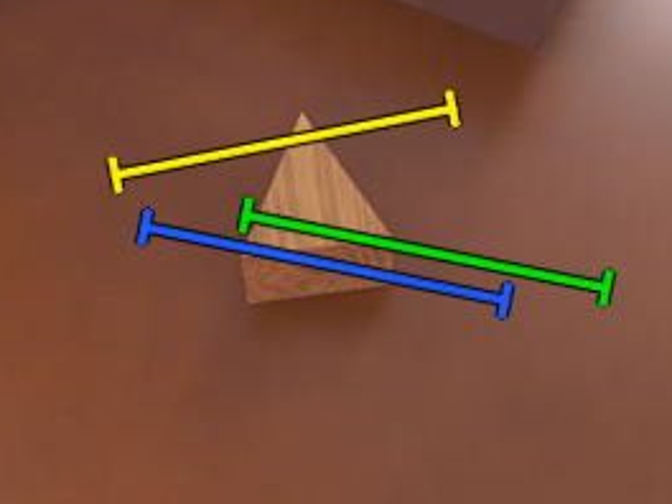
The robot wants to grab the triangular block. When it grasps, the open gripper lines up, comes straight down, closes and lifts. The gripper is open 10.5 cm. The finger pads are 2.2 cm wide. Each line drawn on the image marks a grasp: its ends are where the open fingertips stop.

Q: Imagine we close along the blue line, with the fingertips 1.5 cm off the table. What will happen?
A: It's held firmly, and lifts cleanly.
